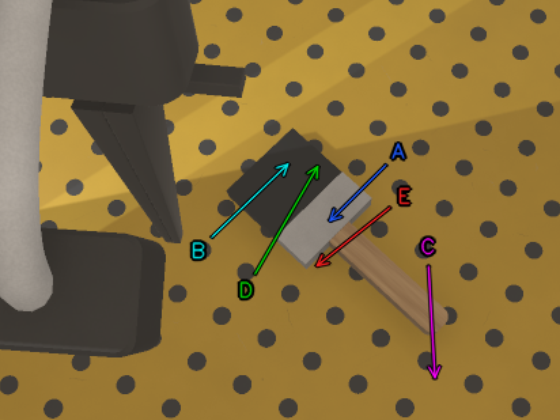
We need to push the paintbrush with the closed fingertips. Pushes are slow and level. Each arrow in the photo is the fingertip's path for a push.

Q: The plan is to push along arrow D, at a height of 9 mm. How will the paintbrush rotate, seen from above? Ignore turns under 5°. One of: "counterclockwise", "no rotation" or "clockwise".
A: clockwise
